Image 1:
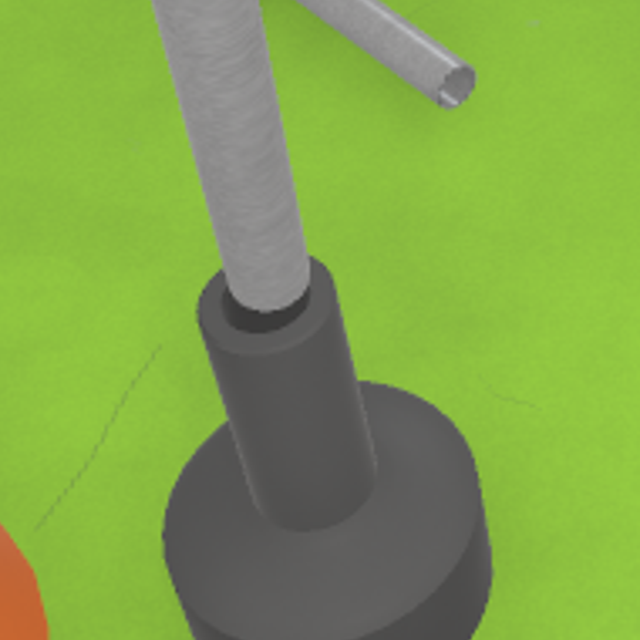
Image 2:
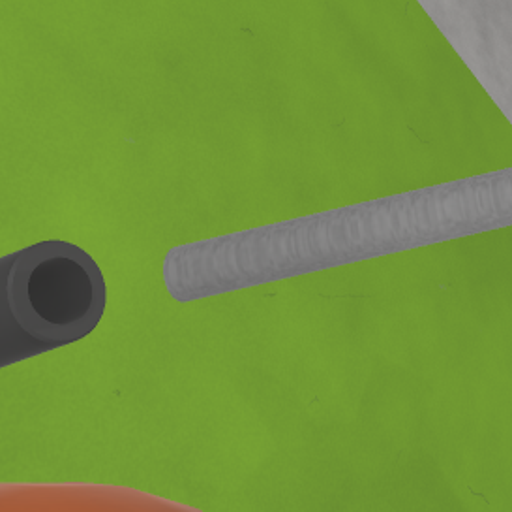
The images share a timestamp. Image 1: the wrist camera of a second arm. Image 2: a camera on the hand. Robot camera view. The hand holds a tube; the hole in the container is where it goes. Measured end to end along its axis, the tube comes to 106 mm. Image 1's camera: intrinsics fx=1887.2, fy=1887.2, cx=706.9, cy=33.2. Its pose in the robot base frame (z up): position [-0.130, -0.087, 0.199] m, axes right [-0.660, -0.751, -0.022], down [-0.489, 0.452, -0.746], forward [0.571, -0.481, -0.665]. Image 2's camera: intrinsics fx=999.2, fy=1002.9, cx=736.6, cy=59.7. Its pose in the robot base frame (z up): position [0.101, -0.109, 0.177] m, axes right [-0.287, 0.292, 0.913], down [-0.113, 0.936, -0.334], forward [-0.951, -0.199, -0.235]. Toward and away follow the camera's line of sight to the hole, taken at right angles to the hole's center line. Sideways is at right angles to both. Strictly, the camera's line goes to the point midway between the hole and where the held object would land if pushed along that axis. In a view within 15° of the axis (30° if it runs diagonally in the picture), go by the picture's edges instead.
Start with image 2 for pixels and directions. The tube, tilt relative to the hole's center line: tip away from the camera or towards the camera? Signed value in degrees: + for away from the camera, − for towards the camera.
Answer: -13
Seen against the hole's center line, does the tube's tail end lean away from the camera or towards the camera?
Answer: away
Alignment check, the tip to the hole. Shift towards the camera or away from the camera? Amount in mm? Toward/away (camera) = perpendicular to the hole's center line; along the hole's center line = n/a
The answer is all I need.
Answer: towards, 7.3 mm
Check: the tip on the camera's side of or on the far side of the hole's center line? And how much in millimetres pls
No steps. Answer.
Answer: far side, 7.3 mm
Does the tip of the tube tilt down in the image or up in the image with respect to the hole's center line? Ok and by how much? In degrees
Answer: up, 7 degrees
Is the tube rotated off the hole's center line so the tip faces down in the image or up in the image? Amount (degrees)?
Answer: up, 7 degrees
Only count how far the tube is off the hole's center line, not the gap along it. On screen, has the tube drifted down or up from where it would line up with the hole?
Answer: Down
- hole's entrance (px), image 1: (265, 298)
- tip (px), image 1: (269, 274)
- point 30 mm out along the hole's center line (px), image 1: (207, 83)
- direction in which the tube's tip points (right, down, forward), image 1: [-0.08, 0.58, 0.81]
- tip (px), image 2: (180, 274)
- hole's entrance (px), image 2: (61, 290)
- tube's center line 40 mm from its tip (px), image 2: (460, 208)
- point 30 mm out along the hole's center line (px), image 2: (239, 223)
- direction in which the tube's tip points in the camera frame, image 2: [-0.97, 0.23, 0.02]
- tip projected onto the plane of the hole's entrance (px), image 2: (115, 298)
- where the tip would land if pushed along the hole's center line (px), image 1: (290, 353)
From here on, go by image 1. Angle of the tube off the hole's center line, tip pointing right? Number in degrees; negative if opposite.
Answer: -1
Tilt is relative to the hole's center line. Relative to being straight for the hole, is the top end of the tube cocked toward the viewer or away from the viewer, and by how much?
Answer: Toward the viewer, 14°
